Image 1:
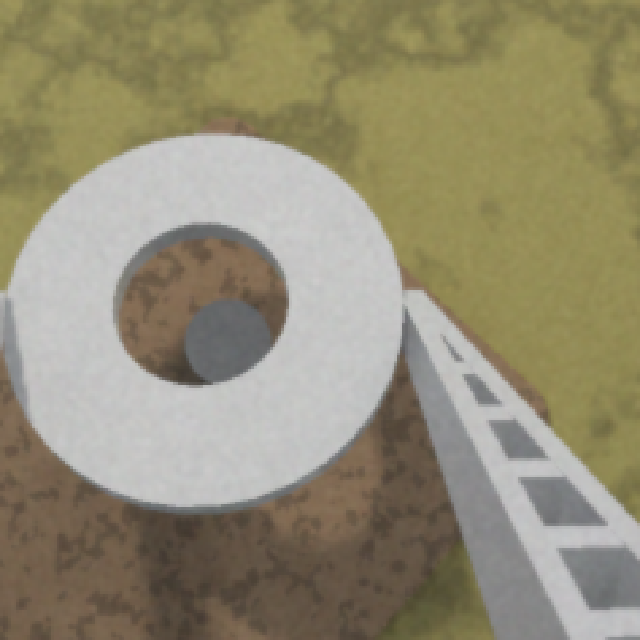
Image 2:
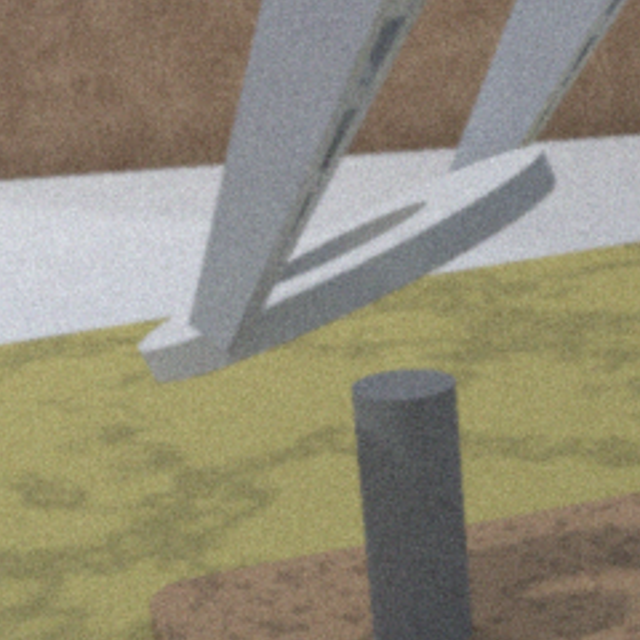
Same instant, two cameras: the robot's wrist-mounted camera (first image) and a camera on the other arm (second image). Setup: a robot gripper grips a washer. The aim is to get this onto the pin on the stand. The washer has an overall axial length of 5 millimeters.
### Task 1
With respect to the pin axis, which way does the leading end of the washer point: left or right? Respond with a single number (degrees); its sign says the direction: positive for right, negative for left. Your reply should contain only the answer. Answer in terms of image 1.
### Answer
6
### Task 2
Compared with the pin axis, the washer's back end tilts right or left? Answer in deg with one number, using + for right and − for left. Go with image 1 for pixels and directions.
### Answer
-6
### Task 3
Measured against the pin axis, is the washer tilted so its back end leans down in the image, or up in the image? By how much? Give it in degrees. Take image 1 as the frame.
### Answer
21 deg up
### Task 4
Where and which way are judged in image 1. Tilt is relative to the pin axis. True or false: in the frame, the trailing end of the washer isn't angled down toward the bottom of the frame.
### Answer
True
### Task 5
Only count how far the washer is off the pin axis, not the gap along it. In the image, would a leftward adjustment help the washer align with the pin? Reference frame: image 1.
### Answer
No
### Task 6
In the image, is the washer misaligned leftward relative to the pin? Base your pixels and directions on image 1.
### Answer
Yes
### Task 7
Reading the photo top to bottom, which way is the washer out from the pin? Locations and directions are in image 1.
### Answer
Toward the top
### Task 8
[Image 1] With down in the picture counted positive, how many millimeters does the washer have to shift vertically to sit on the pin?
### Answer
4.0 mm
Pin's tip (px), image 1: [228, 342]
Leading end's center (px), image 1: [203, 313]
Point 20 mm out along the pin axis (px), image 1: [231, 339]
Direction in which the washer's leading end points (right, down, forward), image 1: [0.09, 0.51, 0.86]
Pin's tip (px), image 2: [403, 384]
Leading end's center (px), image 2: [354, 278]
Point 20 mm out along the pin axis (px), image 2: [392, 242]
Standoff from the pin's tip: 15.8 mm
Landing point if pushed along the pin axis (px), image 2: [363, 390]
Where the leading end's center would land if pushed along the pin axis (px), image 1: [204, 318]
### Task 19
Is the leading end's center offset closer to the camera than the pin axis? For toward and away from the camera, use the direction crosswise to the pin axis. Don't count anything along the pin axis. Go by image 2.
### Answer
Yes
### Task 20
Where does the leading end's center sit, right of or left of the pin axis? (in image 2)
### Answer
Left
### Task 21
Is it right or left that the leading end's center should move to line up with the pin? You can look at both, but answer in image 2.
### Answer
Right
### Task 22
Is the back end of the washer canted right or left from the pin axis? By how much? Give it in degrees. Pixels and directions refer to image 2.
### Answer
21 deg left
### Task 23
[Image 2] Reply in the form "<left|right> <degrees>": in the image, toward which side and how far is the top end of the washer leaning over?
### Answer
left 21
